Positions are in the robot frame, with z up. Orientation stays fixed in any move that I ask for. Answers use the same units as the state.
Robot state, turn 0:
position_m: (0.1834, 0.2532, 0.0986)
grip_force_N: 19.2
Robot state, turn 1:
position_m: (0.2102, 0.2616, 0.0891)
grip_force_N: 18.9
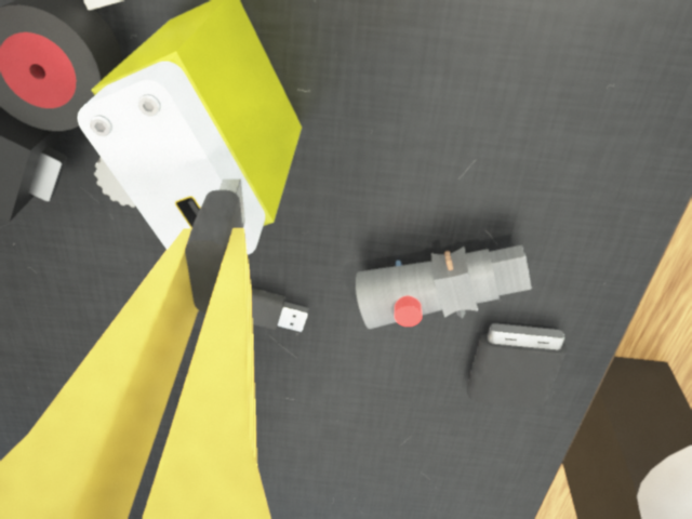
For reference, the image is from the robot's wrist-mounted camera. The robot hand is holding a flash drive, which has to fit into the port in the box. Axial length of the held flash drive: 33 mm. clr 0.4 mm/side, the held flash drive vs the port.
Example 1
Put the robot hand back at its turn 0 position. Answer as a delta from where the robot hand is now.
(-0.0268, -0.0084, 0.0095)
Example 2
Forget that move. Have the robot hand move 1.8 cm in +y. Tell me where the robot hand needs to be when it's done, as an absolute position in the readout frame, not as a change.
(0.2102, 0.2796, 0.0891)
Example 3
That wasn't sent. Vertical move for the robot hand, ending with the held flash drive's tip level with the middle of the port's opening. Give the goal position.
(0.2102, 0.2616, 0.0813)
